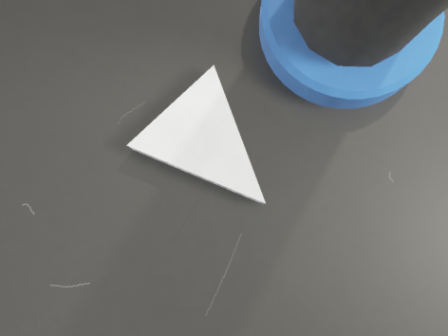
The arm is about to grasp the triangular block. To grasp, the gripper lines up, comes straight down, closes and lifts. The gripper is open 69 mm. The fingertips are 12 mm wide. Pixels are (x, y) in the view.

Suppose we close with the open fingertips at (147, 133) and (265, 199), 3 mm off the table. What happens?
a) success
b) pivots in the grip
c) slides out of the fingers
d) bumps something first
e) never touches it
d
